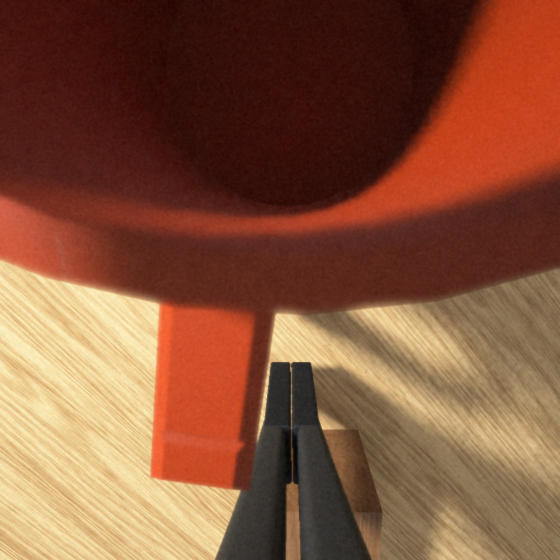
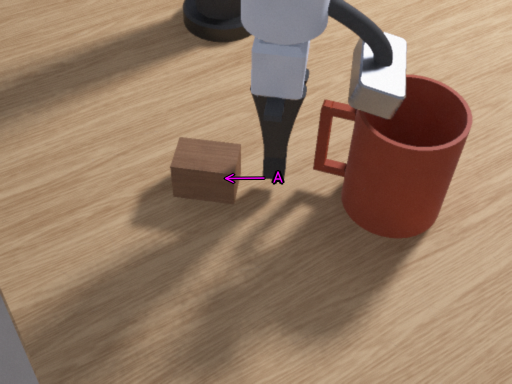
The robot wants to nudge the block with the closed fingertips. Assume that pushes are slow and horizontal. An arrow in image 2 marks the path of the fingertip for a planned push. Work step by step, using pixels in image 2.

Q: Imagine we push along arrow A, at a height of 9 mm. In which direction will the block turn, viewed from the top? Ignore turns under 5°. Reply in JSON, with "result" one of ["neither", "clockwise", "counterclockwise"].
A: Center of mass: (206, 170)
Path: (264, 178) to (225, 178)
The line of the push goes through the center of mass.
That leaves almost no lever to turn it.
Answer: {"result": "neither"}
